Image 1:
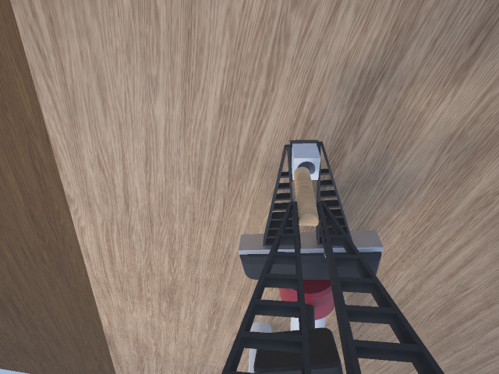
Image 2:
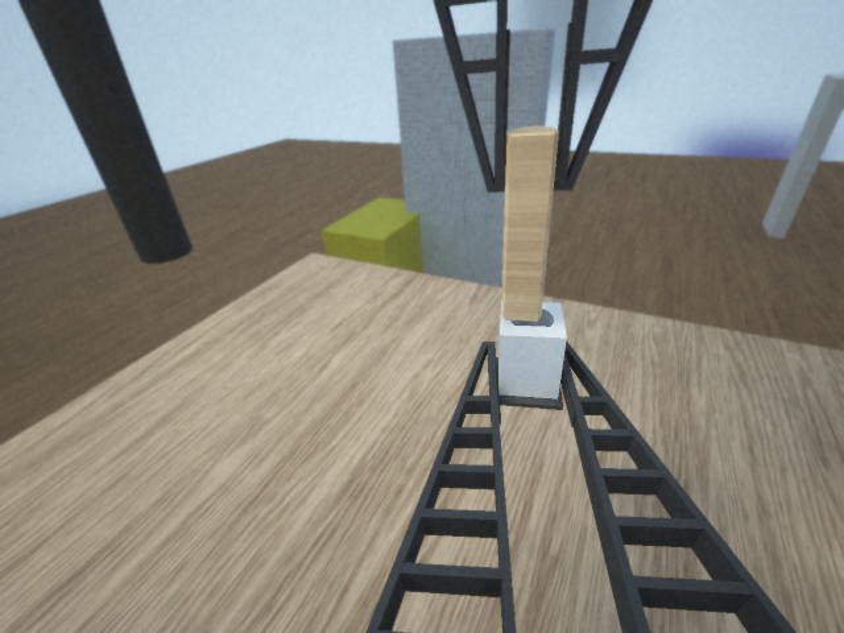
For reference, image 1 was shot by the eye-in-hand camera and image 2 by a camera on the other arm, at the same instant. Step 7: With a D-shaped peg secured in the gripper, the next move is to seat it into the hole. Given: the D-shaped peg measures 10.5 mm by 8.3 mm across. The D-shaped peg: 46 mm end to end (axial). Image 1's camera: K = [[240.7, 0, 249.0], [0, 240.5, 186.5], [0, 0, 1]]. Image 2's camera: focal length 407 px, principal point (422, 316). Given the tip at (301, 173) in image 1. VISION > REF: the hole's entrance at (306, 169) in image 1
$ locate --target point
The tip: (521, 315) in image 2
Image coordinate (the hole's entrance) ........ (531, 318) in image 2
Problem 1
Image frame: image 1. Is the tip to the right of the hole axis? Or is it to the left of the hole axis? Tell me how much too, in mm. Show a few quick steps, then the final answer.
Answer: Tip at (301, 173), hole at (306, 169)
Gap along the axis ≈ 2.1 mm
Pushed straight in, it lands at (301, 171)
Its miss has a component of 5.0 px to the left
Scale that way ≈ 1.54 px/mm
Offset = 5.0 / 1.54 = 3.2 mm
Answer: 3.2 mm left

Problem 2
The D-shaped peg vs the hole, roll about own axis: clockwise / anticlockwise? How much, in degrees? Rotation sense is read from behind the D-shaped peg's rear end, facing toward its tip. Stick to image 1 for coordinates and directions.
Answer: 3 degrees clockwise

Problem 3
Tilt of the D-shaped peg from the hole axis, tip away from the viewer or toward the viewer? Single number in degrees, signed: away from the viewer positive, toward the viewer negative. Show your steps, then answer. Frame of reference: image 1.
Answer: If it were straight, the D-shaped peg would be seen about 32° from end-on
It's seen about 32° from end-on
Its rear end leans 32 - 32 = 0°
Answer: 0

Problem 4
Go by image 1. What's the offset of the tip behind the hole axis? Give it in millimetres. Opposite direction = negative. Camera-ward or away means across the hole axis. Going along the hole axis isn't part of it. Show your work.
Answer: Image 1: tip at (301, 173), hole at (306, 169)
Image 2: tip at (521, 315), hole at (531, 318)
Let g be the gap along the axis, d the offset away from image 1's camera, and s the offset to the right in image 1
s ≈ -3.3 mm
In image 1 it looks 2.1 mm out along the axis: 0.52 g + 0.85 d + 0.02 s = 2.1
In image 2 it looks 0.6 mm out along the axis: 0.83 g - 0.54 d + 0.15 s = 0.6
Solving: g = 2.1 mm, d = 1.2 mm
Answer: 1.2

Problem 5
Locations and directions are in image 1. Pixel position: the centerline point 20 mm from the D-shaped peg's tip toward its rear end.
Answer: (304, 191)

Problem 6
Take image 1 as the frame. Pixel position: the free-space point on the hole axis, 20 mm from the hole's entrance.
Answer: (309, 186)

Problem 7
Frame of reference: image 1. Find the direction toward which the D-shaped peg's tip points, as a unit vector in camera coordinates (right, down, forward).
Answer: [0.10, -0.58, 0.81]

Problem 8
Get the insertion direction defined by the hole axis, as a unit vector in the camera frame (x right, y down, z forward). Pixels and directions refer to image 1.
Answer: [0.10, -0.58, 0.81]

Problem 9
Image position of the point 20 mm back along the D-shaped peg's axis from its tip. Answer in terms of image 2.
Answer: (525, 247)

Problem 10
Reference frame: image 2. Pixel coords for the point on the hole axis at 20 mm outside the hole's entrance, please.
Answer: (536, 252)

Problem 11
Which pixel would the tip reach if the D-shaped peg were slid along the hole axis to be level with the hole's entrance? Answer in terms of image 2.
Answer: (520, 321)

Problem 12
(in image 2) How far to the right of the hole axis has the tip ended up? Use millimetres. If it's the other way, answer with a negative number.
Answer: -2.9

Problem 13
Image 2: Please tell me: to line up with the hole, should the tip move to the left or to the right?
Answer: Right
